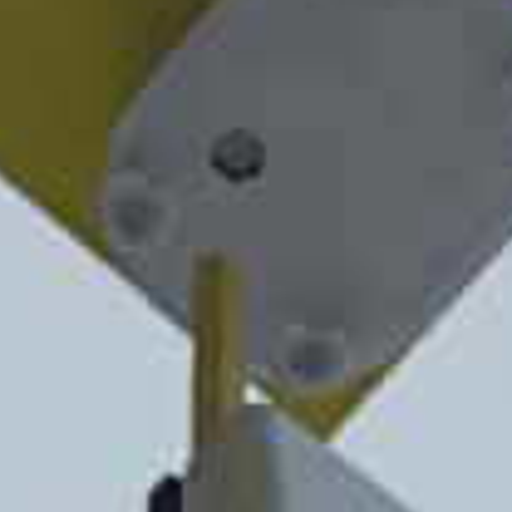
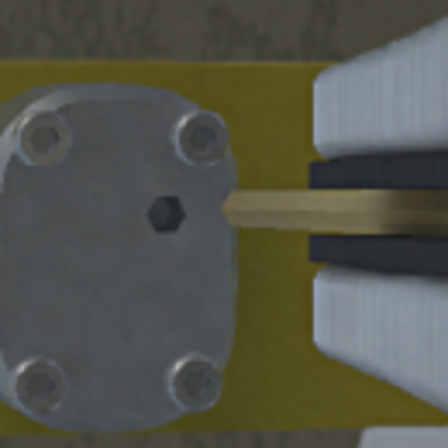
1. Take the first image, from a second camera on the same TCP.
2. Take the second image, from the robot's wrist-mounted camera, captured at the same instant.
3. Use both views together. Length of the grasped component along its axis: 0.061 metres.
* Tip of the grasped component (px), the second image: [240, 209]
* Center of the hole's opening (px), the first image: [237, 155]
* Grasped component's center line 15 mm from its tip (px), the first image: [218, 367]
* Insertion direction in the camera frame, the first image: [0.09, -0.31, 0.95]
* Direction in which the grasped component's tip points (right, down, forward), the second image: [0.00, 0.00, 1.00]
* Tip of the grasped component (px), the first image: [216, 274]
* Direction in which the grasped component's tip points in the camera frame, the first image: [0.02, -0.45, 0.89]
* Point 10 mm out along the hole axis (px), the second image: [202, 223]
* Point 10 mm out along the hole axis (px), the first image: [230, 183]
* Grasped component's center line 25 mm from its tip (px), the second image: [317, 210]
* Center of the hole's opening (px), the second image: [166, 214]
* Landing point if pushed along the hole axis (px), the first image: [234, 197]

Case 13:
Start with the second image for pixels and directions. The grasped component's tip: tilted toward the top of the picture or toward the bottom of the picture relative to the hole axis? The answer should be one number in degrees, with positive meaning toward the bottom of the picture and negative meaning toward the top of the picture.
3

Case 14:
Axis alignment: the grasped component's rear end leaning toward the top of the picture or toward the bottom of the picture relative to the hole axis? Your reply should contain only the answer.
Up
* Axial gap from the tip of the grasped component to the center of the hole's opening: 23.7 mm
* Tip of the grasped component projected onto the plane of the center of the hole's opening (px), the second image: [149, 190]

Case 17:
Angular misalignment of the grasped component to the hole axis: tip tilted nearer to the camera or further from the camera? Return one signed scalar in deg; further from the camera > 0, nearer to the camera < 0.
9

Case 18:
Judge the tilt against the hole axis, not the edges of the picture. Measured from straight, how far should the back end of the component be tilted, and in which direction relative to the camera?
9°, away from the camera

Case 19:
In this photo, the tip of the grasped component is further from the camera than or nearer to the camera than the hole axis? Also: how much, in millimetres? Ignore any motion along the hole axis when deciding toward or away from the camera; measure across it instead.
2.4 mm nearer

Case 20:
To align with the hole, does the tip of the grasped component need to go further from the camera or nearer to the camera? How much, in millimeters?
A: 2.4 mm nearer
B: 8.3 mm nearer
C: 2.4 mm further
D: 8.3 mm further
C

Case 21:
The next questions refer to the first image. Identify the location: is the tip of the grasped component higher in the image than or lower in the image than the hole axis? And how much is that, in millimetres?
3.2 mm lower

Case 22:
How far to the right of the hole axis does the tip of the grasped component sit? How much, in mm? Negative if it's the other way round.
-0.2
